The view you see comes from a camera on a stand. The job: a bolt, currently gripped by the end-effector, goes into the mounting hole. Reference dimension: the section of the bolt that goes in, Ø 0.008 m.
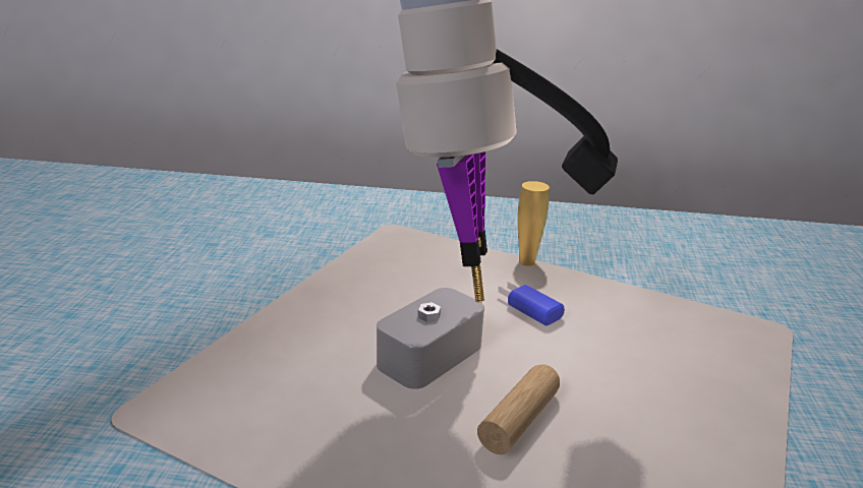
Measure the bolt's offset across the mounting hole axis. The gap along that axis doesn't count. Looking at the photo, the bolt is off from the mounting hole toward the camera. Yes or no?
No

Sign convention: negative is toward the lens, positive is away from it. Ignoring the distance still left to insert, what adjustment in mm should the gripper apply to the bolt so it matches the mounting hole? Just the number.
-13

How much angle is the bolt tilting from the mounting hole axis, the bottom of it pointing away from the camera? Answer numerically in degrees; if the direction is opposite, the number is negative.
-5.7

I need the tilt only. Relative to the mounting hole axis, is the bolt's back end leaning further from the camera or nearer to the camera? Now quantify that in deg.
5.7 degrees further

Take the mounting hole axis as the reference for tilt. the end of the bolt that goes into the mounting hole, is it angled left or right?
right

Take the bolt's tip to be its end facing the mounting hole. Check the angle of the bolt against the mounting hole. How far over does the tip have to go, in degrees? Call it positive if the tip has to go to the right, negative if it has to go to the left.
-10.1°
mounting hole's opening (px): [429, 308]
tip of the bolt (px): [480, 300]
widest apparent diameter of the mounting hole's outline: 11 px
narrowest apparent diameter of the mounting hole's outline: 6 px
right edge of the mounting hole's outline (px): [434, 308]
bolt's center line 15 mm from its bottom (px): [478, 284]
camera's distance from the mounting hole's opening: 53.8 cm
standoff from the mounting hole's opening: 2 mm
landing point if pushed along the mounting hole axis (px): [479, 302]
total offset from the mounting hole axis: 43 mm
